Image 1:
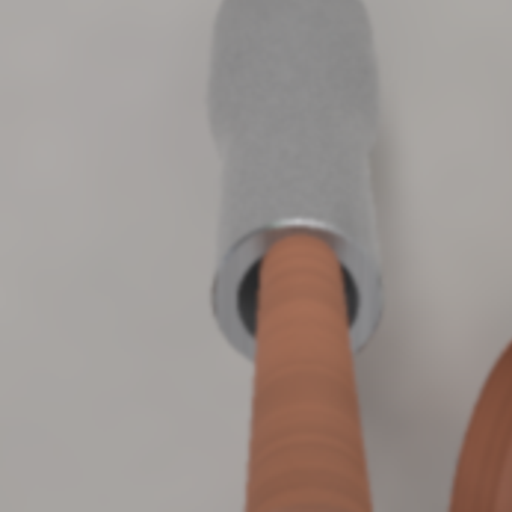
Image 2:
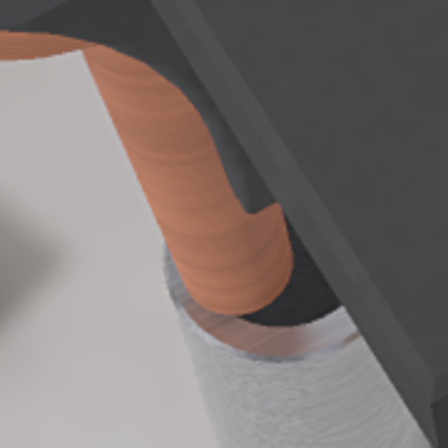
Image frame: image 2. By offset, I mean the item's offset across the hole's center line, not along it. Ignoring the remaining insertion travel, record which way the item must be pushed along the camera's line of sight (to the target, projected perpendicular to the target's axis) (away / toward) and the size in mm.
Away, 1 mm

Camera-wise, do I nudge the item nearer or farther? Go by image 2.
farther

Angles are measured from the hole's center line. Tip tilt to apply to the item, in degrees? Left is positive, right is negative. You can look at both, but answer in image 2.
+2°

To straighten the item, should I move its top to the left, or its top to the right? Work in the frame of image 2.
Top to the right

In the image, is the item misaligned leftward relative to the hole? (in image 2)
Yes
